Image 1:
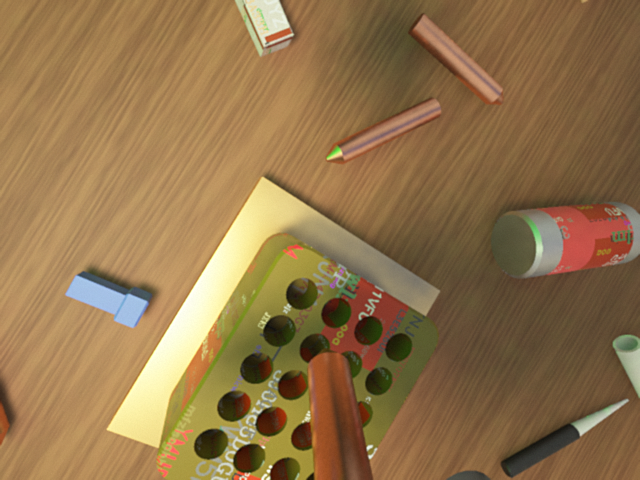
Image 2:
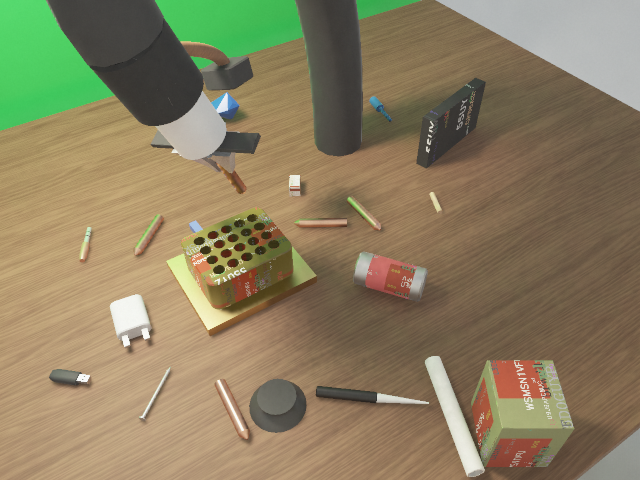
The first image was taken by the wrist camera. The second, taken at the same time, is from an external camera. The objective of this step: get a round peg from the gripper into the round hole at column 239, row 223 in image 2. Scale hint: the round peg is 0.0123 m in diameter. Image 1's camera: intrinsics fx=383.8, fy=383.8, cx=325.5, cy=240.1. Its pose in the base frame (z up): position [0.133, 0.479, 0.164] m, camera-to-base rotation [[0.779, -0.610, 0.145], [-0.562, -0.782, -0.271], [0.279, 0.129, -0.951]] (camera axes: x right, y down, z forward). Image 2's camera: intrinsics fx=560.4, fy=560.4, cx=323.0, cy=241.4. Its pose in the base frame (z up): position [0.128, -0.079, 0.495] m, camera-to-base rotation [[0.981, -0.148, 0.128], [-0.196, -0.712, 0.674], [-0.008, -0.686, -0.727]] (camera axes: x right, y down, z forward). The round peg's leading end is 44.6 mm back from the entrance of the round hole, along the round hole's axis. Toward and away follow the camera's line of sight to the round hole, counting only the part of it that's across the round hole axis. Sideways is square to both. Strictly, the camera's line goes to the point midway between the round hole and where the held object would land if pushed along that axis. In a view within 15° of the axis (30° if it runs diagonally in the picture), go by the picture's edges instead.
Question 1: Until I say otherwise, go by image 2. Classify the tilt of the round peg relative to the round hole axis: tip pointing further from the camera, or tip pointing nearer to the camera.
Further

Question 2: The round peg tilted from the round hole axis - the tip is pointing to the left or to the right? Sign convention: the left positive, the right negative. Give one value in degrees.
-19

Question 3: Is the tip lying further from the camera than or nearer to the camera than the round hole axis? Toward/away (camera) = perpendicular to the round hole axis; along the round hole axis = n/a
Further

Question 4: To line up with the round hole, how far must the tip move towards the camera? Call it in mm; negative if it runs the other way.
3
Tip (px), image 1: x=326, y=351
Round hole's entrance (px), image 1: x=279, y=331
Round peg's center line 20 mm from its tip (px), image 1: x=333, y=405
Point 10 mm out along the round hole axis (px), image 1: x=283, y=340
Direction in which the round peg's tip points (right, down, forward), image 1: [-0.09, -0.43, 0.90]
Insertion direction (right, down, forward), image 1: [-0.28, -0.13, 0.95]
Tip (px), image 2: x=244, y=193
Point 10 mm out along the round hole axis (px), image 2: x=238, y=217
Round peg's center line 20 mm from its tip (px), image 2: x=237, y=183
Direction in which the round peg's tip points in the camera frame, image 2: [0.29, 0.49, 0.82]
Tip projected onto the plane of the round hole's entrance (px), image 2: x=248, y=220
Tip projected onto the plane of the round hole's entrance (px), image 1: x=295, y=307

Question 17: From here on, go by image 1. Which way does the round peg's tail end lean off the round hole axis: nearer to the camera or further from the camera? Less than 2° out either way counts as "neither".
Further

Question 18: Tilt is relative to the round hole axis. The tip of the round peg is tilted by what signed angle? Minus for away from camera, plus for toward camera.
+12°
